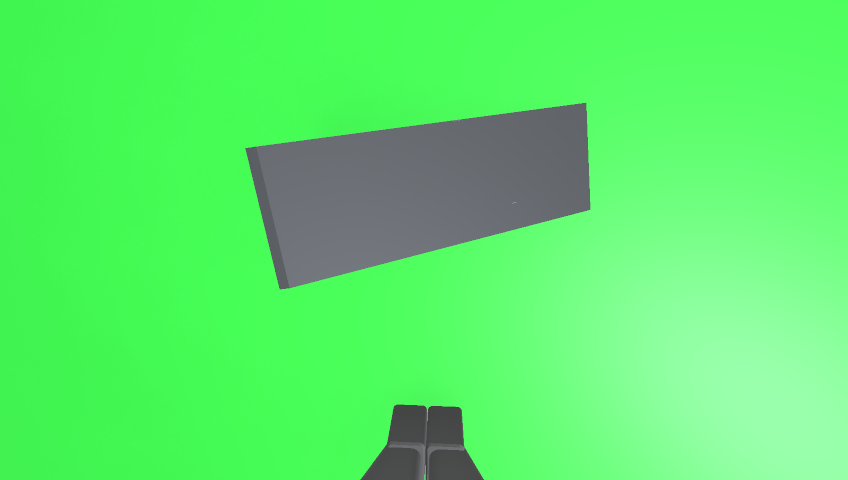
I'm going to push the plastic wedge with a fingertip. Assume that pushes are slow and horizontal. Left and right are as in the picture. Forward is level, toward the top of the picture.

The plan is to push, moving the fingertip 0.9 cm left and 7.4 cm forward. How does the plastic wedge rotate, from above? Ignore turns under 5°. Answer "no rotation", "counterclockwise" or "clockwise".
clockwise

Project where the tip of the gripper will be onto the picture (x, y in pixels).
[393, 169]

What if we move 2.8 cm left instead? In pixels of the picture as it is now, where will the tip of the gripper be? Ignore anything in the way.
[332, 420]
